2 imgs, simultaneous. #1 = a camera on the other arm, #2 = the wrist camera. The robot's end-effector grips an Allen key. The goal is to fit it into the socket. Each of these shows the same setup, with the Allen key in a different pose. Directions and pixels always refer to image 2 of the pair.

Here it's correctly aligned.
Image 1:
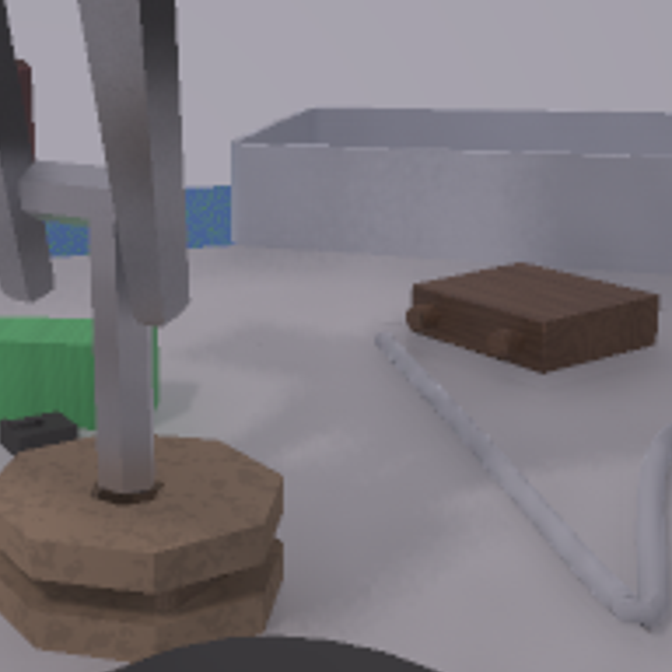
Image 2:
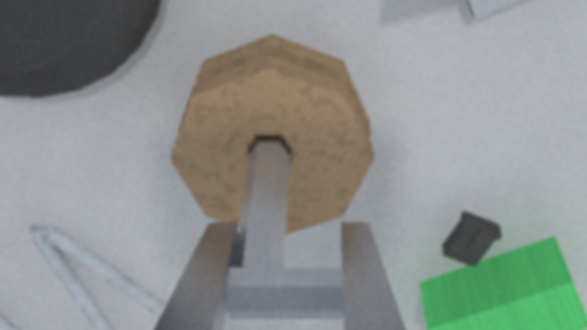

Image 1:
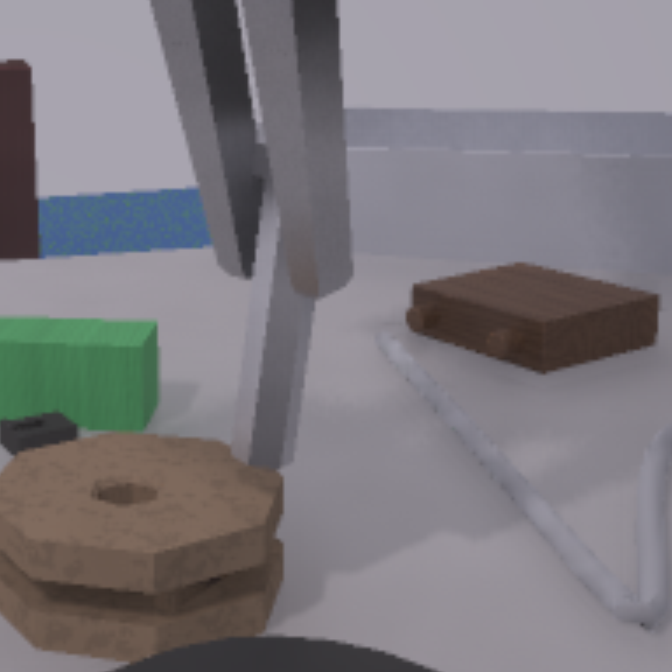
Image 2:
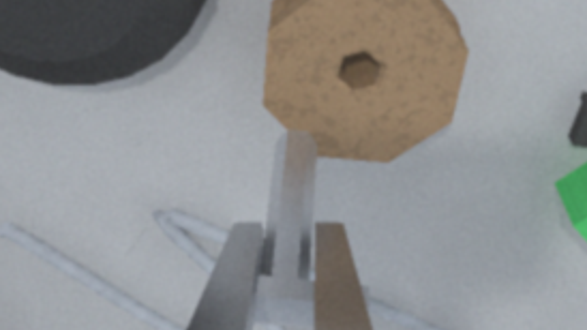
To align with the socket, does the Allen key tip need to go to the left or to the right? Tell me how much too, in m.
Right, 0.0151 m
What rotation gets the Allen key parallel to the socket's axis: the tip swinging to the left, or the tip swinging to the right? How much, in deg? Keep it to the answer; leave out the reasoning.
Left, 2°
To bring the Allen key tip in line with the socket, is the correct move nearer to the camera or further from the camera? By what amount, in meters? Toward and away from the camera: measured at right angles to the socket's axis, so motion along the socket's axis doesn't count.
Nearer, 0.0152 m
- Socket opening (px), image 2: [359, 73]
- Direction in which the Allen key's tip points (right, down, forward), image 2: [0.04, -0.67, 0.74]

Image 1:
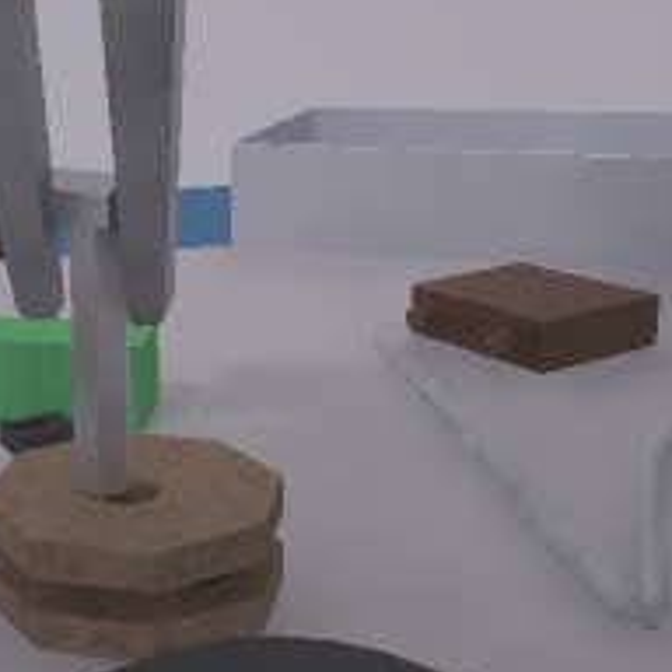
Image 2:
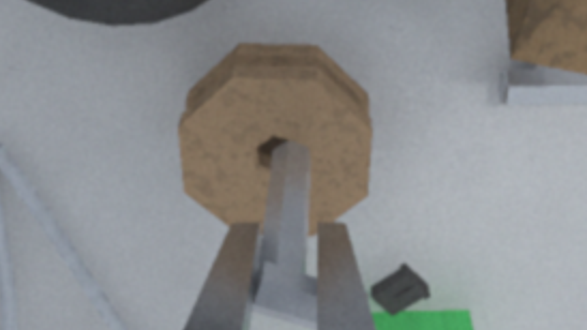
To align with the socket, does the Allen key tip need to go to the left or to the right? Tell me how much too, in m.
Left, 0.0038 m
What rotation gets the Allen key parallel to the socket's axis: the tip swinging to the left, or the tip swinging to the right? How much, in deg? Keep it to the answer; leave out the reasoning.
Left, 1°
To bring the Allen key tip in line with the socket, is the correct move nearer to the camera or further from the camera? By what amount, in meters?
Further, 0.0007 m
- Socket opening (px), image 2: [276, 156]
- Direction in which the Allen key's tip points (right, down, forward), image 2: [0.02, -0.56, 0.83]

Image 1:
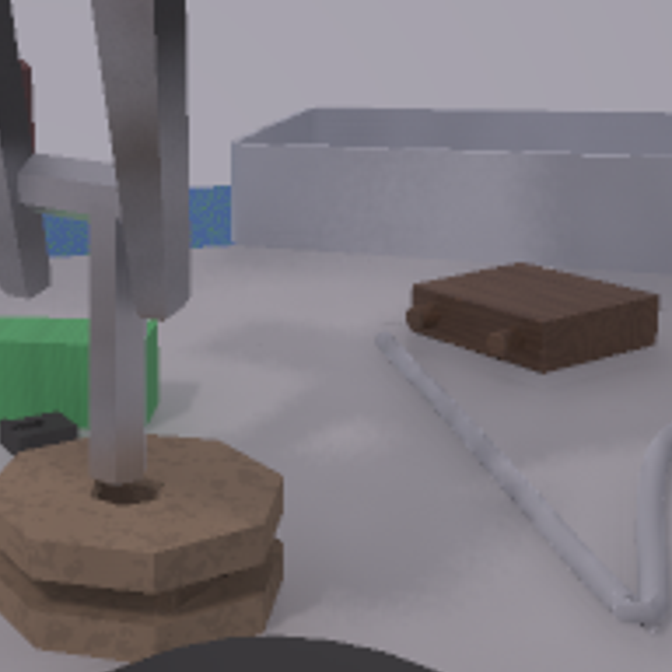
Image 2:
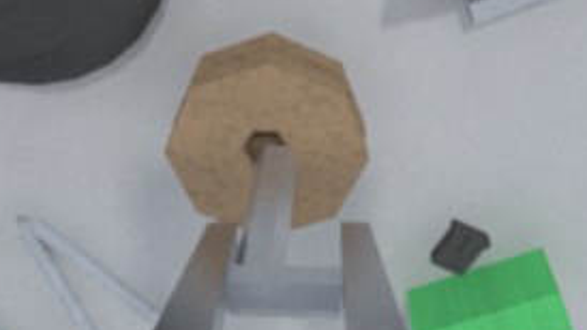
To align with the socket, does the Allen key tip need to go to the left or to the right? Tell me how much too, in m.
Left, 0.0033 m
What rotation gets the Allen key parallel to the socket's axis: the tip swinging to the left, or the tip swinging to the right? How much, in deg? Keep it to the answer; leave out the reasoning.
Left, 2°
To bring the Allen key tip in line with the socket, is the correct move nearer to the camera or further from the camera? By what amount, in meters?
Nearer, 0.0014 m
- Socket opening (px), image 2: [264, 150]
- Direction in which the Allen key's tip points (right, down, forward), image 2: [0.04, -0.53, 0.84]
